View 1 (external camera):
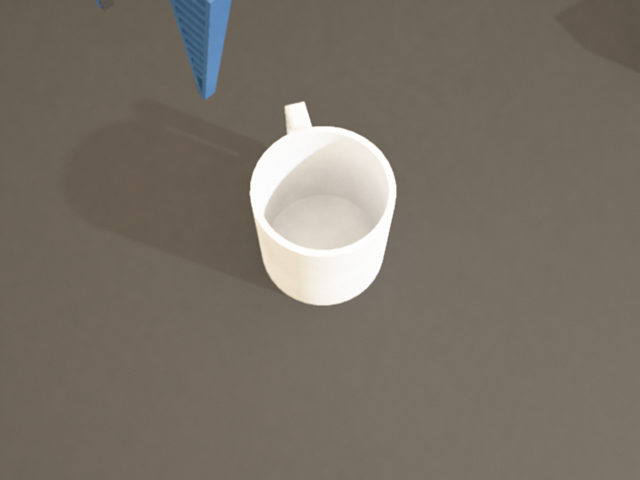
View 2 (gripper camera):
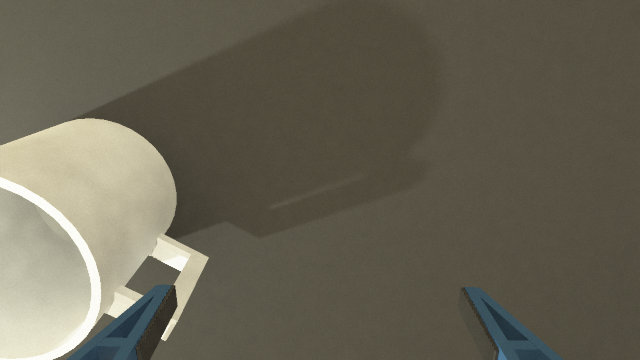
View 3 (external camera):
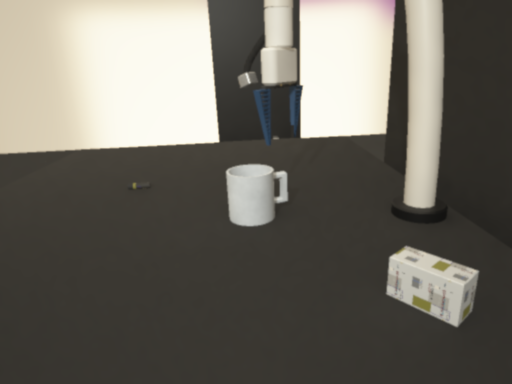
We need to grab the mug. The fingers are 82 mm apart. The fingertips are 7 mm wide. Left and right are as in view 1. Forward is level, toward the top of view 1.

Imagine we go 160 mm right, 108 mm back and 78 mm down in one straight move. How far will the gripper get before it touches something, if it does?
About 117 mm
